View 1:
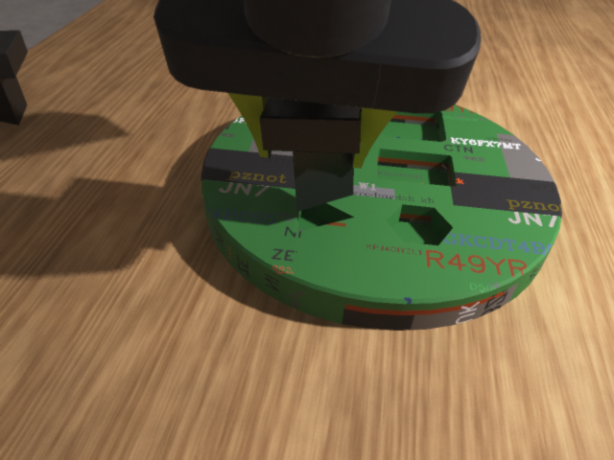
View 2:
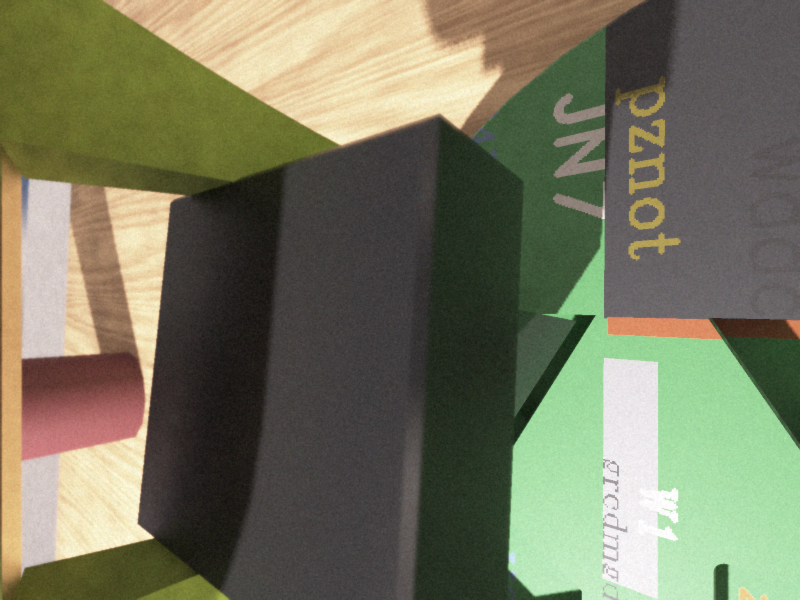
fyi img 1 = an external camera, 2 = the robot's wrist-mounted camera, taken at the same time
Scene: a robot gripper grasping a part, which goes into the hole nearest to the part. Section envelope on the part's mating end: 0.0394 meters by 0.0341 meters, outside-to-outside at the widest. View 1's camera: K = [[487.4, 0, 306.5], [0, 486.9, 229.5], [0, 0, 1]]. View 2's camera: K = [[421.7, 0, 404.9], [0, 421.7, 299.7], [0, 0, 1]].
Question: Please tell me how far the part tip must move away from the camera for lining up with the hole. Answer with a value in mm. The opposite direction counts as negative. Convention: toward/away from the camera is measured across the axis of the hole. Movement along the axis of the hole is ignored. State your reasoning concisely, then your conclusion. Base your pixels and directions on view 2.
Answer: View 2: leading end at (494, 363), hole at (512, 358)
View 1: leading end at (318, 193), hole at (317, 213)
Let g be the gap along the axis, d the offset away from view 2's camera, and s the offset downward in view 2
s ≈ 0.4 mm
In view 2 it looks 4.8 mm out along the axis: 0.42 g + 0.91 d = 4.8
In view 1 it looks 12.9 mm out along the axis: 0.76 g - 0.63 d + 0.13 s = 12.9
Solving: g = 15.4 mm, d = -1.8 mm
=> +1.8

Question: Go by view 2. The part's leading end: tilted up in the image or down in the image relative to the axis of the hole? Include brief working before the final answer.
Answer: Leading end at (494, 363)
50 mm back along its center line: (353, 370)
If it were straight, that would be at (351, 394)
The difference has a component of 22.5 px up in the image
At about 6.39 px/mm, that's 22.5 / 6.39 = 3.5 mm
Its rear end leans asin(3.5 / 50) = 4° that way, so its leading end points down in the image
=> down

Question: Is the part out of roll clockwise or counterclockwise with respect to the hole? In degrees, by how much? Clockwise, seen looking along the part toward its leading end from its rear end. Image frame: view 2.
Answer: 0 degrees

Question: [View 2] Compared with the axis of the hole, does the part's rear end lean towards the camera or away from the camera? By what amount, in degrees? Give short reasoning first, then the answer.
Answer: If it were straight, the part would be seen about 27° from end-on
It's seen about 26° from end-on
Its rear end leans 27 - 26 = 1° towards the camera, so its leading end points away from the camera
=> 1 degree towards
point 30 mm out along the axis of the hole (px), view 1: (319, 176)
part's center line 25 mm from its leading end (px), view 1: (317, 161)
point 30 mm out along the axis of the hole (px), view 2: (457, 369)
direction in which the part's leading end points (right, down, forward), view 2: [0.61, 0.10, 0.79]
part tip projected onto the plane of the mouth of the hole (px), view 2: (518, 358)
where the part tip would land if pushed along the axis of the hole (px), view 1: (317, 211)
